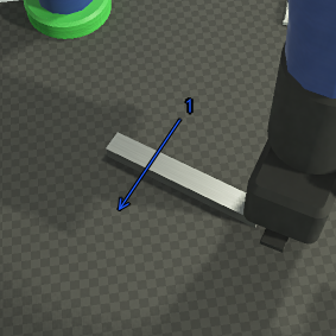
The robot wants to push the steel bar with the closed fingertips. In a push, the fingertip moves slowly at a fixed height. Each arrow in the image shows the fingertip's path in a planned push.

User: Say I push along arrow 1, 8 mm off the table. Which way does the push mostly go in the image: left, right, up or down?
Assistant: down

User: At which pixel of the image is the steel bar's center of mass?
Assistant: [184, 178]

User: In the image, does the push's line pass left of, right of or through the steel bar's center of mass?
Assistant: Left of it

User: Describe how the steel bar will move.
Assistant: It slides, and turns counterclockwise by about 45° (seen from above).
